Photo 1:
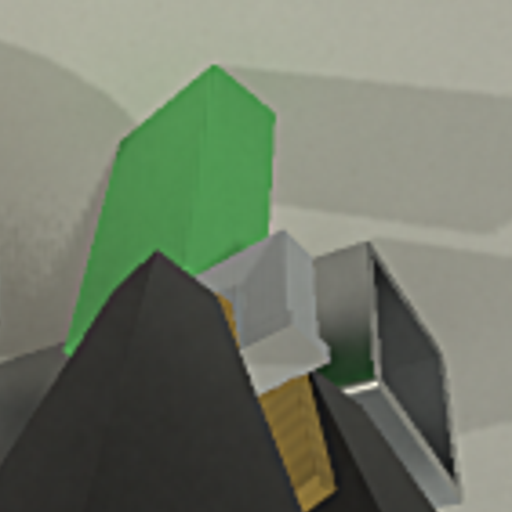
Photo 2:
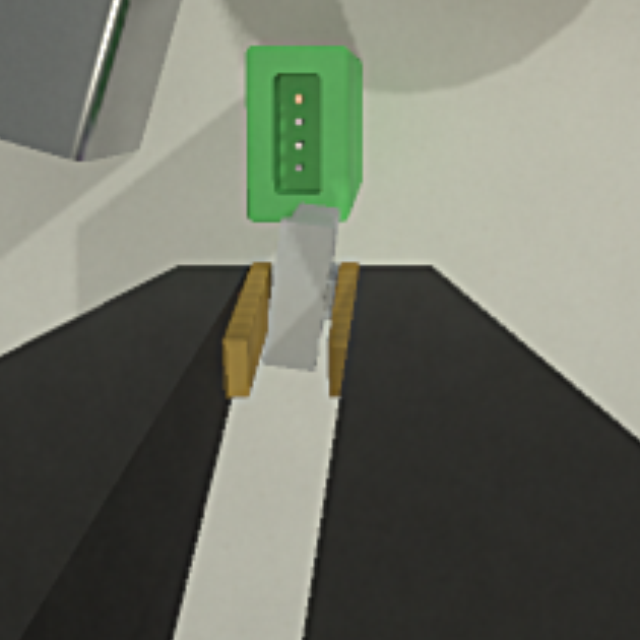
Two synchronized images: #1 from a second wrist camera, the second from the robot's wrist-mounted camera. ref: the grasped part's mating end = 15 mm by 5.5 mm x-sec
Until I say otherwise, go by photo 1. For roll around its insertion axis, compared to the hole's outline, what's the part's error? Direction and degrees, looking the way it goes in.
Clockwise 8°

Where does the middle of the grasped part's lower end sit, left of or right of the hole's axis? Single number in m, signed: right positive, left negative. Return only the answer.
+0.009

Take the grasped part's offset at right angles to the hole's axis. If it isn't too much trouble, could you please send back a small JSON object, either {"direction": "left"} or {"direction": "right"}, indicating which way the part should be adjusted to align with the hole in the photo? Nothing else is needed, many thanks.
{"direction": "left"}

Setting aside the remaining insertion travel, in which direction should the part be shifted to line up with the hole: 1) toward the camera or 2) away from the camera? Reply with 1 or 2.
2

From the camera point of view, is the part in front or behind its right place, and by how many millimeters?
In front, 14 mm

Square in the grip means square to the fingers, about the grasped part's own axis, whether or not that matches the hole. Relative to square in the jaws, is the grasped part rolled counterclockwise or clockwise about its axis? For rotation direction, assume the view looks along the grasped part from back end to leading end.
clockwise
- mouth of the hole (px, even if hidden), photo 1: (160, 341)
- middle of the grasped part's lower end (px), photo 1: (244, 271)
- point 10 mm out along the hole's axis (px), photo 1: (148, 408)
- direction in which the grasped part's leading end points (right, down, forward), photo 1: [0.14, -0.50, 0.86]
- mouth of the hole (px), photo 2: (297, 134)
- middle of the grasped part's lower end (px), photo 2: (312, 261)
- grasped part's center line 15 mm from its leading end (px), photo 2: (298, 296)
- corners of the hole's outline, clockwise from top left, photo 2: (272, 73), (321, 73), (321, 195), (273, 195)
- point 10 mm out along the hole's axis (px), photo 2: (287, 138)
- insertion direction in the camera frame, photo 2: [0.00, -0.03, 1.00]
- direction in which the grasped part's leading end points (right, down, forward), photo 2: [0.01, -0.09, 1.00]
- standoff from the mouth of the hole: 0.001 m
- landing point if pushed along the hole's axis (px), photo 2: (312, 260)
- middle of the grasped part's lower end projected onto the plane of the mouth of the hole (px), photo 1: (244, 268)
